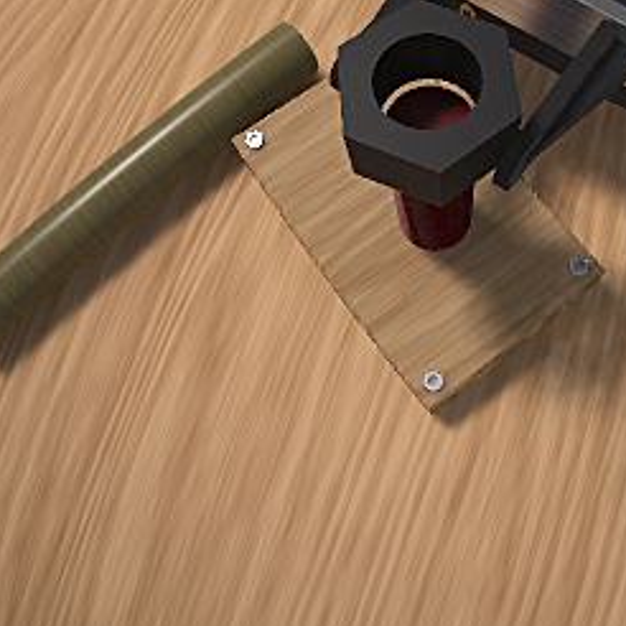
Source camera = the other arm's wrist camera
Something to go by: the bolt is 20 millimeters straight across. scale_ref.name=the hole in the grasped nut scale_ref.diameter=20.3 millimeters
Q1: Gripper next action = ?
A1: It's lined up and straight, so guide it straight on.
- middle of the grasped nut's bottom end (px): (429, 122)
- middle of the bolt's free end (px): (429, 125)
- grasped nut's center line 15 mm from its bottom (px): (427, 85)
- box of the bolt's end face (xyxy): [385, 86, 474, 165]
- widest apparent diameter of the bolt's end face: 89 px
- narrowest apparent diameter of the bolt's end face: 79 px
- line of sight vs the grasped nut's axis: 27°
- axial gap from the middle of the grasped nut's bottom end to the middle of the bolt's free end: 1.3 mm
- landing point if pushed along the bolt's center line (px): (429, 125)
